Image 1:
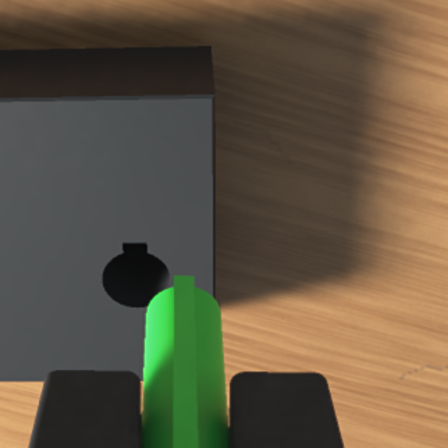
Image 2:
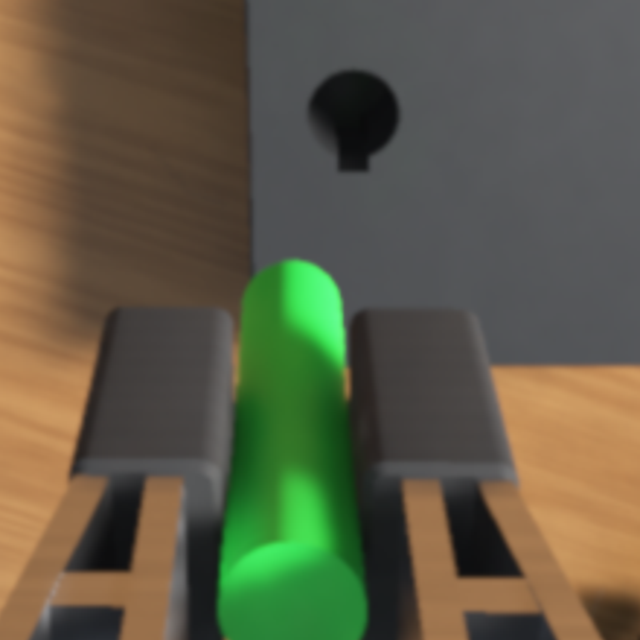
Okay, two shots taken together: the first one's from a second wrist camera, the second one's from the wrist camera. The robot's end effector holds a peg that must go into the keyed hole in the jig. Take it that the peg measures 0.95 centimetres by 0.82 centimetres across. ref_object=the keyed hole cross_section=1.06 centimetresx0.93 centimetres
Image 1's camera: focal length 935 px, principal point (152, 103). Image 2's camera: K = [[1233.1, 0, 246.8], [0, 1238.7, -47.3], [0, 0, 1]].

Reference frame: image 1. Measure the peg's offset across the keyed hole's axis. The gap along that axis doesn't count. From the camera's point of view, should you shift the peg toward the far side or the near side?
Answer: The far side
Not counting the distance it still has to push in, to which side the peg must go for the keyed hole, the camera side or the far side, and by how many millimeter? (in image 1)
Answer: To the far side, 10.8 mm.
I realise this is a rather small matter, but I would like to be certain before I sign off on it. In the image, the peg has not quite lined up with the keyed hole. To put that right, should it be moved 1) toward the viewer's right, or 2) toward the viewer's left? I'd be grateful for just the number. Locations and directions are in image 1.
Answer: 2
